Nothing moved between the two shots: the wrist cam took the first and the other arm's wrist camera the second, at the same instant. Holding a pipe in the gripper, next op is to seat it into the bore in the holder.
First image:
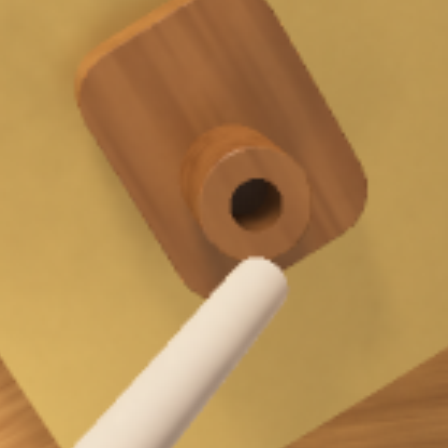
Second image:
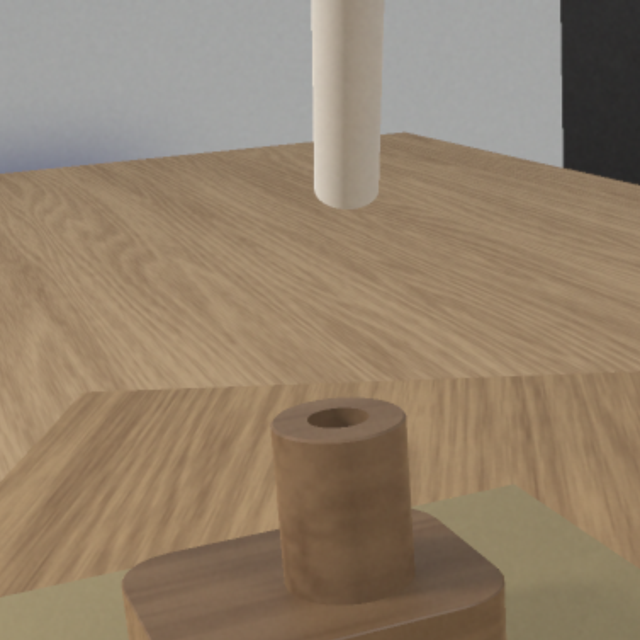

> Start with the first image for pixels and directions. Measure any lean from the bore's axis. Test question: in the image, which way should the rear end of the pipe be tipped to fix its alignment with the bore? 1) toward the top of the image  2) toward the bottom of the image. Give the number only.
1
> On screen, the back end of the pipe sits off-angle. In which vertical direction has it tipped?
Down
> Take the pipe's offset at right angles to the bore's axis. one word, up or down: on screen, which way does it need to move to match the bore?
up
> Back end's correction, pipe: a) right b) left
a
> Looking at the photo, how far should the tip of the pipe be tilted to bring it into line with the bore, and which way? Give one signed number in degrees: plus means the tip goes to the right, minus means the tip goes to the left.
-28°
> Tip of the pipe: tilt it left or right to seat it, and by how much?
Left by 28°
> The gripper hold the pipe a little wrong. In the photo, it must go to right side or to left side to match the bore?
Right side
